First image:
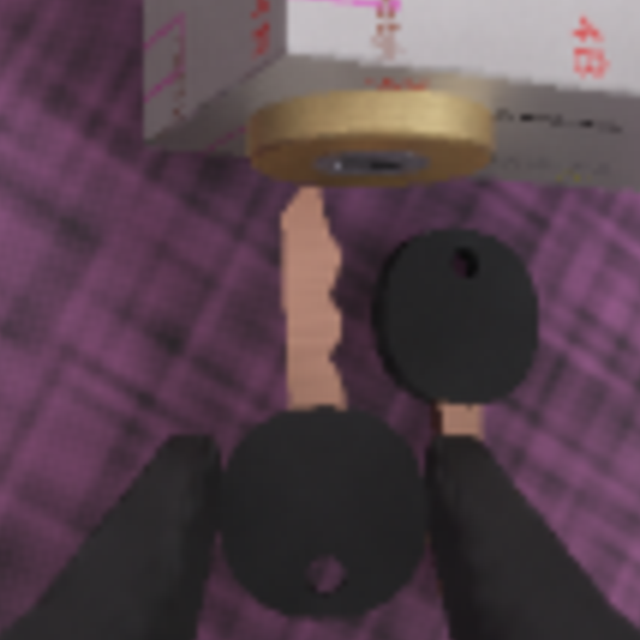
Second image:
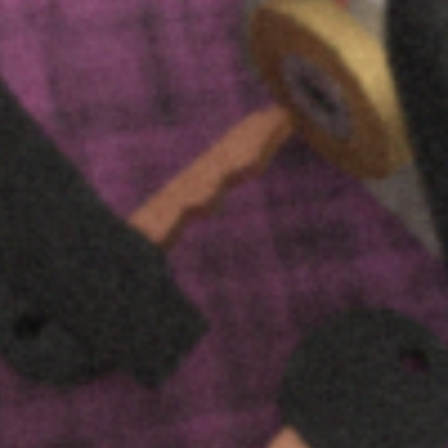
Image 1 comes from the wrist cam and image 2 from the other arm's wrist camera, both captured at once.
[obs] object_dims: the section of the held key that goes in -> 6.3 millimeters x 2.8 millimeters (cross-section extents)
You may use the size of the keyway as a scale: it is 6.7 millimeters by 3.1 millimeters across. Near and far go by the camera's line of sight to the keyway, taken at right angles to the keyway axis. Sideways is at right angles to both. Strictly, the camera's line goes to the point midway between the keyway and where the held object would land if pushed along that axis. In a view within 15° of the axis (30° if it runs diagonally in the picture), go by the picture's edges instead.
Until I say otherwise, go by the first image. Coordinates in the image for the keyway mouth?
x=371, y=163

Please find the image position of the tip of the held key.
x=310, y=188

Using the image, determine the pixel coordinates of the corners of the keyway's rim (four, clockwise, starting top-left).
x=336, y=163, x=349, y=157, x=406, y=163, x=392, y=169

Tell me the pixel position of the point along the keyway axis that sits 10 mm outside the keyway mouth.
x=372, y=258

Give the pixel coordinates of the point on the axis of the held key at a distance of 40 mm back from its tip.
x=325, y=565

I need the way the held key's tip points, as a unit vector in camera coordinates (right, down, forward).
[-0.04, -1.00, 0.08]

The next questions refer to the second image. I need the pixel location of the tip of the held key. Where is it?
x=286, y=118

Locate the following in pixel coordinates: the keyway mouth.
x=317, y=96

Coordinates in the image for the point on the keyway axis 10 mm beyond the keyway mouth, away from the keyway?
x=254, y=144

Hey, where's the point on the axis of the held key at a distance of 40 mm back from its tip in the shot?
x=39, y=330

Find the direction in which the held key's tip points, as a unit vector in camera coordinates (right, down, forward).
[0.73, -0.56, 0.40]

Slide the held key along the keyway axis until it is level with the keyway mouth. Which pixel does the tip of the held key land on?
x=294, y=111

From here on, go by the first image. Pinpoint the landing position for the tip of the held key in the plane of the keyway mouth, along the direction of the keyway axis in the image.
x=310, y=176

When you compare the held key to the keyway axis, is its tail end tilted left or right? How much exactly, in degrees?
Right, 1°

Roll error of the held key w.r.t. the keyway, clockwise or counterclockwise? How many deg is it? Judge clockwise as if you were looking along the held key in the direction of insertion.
Counterclockwise, 25°

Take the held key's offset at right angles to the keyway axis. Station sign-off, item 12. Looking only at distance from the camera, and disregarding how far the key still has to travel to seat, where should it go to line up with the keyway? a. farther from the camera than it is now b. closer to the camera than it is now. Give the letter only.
b

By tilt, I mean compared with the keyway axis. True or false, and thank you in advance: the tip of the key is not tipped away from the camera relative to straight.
True

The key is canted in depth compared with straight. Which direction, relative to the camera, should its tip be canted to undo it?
Away from the camera
